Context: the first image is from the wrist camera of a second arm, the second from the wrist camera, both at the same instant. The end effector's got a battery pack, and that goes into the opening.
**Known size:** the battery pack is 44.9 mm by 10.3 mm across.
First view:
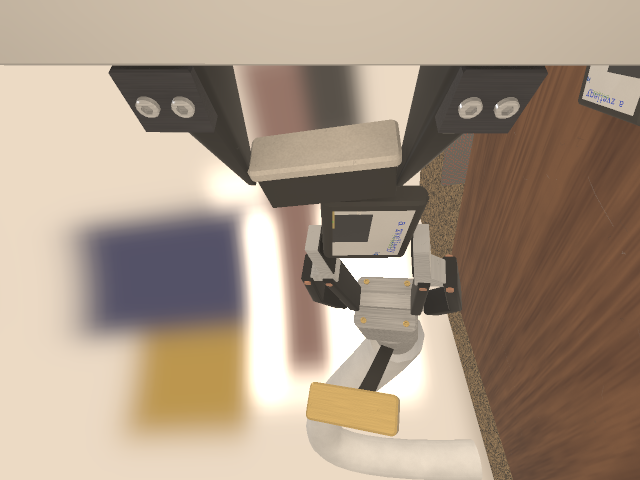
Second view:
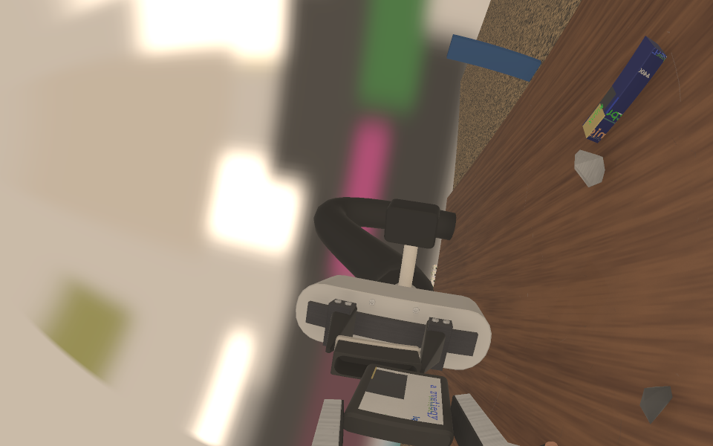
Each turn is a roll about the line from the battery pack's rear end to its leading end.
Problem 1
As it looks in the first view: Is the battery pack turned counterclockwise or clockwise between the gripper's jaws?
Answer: Counterclockwise
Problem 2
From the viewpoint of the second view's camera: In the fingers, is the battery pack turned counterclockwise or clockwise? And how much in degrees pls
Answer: 8.2° clockwise
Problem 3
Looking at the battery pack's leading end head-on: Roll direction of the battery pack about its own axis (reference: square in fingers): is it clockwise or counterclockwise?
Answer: Counterclockwise
